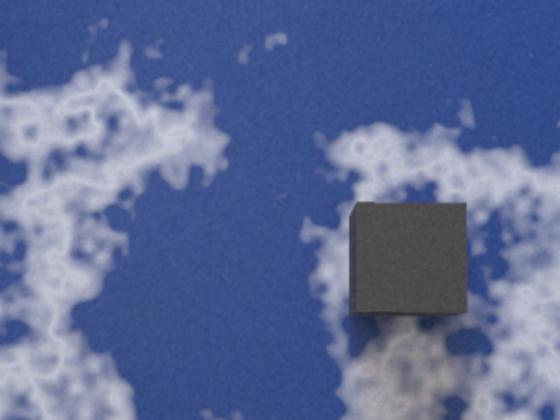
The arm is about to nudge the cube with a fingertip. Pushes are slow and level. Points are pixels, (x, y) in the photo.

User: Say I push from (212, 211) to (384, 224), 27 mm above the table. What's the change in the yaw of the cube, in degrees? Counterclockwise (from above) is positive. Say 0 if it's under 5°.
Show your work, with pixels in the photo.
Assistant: In the photo, it goes mostly right.
The center of mass is at (405, 261). Projected to the push's height, it's at (409, 258).
The push's line passes above the center of mass.
Pushing right, above the center of mass, turns it clockwise.
Answer: -26
